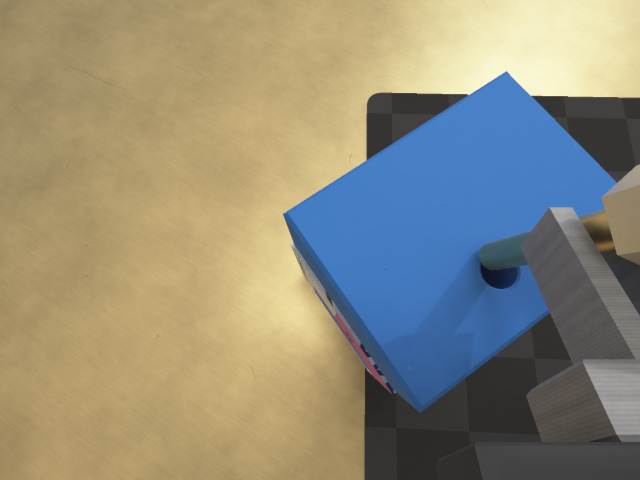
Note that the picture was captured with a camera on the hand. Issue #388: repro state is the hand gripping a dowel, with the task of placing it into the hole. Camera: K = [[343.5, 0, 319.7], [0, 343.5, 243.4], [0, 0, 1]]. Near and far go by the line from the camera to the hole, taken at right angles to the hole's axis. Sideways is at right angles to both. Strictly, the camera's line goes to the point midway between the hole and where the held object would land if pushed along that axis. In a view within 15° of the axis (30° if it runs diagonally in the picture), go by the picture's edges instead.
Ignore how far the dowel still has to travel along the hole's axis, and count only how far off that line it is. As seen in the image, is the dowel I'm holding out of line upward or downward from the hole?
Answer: upward

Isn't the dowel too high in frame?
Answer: Yes

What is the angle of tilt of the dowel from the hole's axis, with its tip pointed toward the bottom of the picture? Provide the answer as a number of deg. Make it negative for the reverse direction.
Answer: -7

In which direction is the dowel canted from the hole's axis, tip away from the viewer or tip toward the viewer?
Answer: toward

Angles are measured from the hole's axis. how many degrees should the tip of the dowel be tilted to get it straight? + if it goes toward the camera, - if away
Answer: -6°

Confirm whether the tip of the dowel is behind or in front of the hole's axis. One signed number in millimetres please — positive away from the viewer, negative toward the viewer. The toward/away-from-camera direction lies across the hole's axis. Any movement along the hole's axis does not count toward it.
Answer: -1

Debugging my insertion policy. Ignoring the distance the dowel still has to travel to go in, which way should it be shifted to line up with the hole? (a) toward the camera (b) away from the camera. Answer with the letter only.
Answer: b
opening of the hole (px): [500, 270]
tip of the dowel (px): [492, 256]
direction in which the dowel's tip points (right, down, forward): [-0.13, 0.17, 0.98]
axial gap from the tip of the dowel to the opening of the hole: 2 mm
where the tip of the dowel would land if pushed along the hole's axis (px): [489, 257]
